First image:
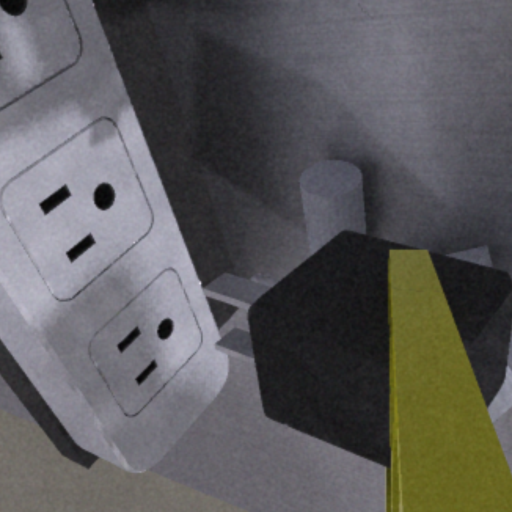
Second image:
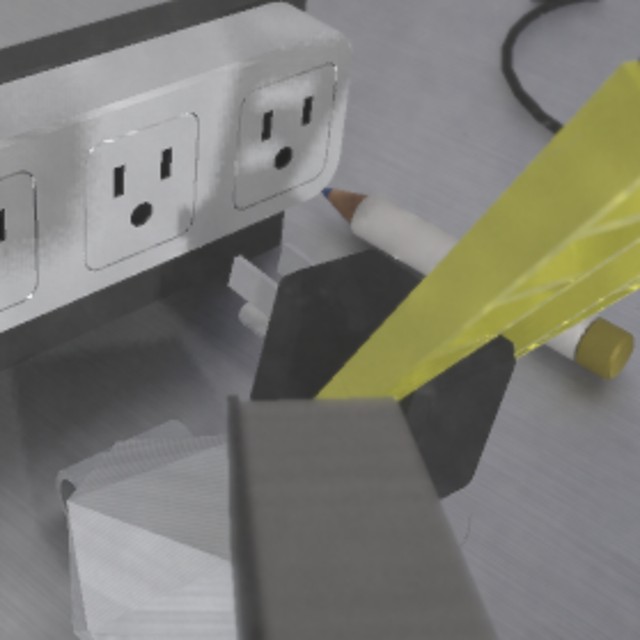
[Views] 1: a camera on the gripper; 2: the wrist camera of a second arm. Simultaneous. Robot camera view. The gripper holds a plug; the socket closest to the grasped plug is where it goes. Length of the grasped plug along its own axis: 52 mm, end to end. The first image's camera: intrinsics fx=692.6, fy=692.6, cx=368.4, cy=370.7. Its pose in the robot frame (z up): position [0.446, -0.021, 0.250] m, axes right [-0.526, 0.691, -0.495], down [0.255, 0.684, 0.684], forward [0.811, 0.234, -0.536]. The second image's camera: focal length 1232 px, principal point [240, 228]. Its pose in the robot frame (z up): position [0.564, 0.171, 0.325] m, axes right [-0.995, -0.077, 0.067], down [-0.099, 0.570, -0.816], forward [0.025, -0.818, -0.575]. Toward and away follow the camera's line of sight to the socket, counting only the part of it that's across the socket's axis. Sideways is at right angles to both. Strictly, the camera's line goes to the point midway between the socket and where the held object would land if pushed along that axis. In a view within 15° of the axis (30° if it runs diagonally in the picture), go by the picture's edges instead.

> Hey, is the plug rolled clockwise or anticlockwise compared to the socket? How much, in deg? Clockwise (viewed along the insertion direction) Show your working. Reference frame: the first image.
Across its tip, its midline runs from [230, 267] to [240, 327]
Matched to the socket, that would run from [226, 270] to [244, 323]
So it's rolled about 10° clockwise
Answer: Clockwise, 10 degrees
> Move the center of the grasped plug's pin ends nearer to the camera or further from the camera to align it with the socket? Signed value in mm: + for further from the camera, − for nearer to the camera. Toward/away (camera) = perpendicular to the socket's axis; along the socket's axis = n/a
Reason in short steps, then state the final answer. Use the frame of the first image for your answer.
The first image: tip at [235, 298], socket at [85, 211]
The second image: tip at [252, 285], socket at [142, 192]
Let g be the gap along the axis, d the offset away from the first image's camera, and s the offset downward in the first image
s ≈ 7.5 mm
In the first image it looks 30.0 mm out along the axis: 0.67 g + 0.75 d - 0.03 s = 30.0
In the second image it looks 1.2 mm across the axis (down is positive): 1.0 d - 0.04 s = 1.2
Solving: g = 43.4 mm, d = 1.5 mm
Answer: -1.5
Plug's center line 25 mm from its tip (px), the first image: [343, 334]
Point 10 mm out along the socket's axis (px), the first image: [118, 221]
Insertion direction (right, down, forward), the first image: [-0.86, -0.31, 0.40]
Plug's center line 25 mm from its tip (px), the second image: [342, 355]
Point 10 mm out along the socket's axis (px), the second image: [170, 213]
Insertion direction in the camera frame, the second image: [-0.64, -0.48, 0.60]
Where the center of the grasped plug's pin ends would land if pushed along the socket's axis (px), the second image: [120, 182]
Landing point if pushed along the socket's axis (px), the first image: [81, 245]
